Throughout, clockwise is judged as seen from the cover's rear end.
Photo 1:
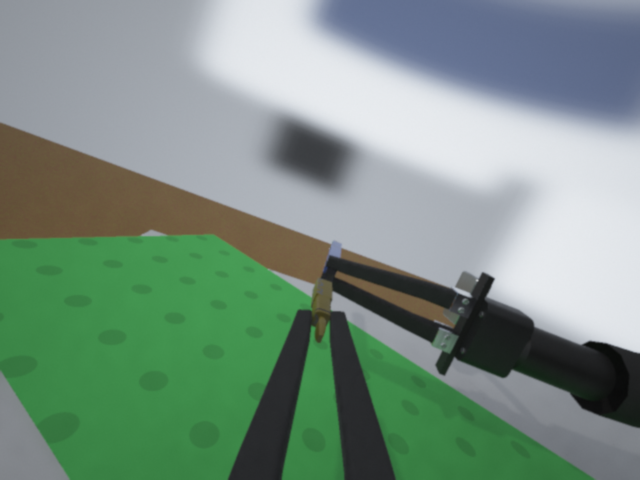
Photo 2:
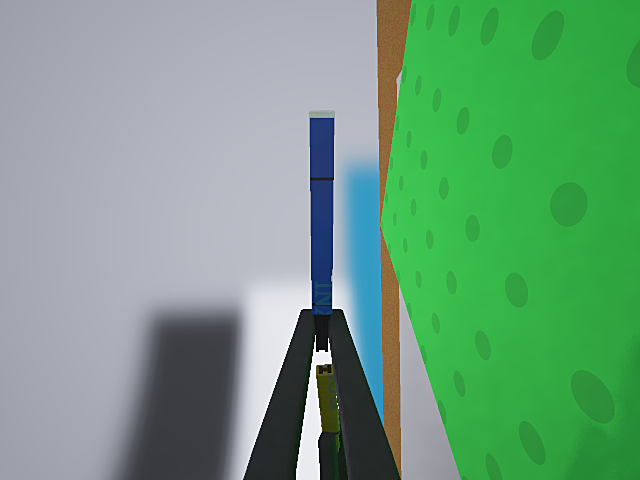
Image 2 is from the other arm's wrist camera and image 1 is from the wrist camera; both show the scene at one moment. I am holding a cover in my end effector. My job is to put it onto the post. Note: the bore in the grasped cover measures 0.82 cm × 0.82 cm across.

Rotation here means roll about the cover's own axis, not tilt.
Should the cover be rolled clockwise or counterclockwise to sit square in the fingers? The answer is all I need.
counterclockwise
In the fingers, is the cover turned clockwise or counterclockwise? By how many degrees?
19° clockwise
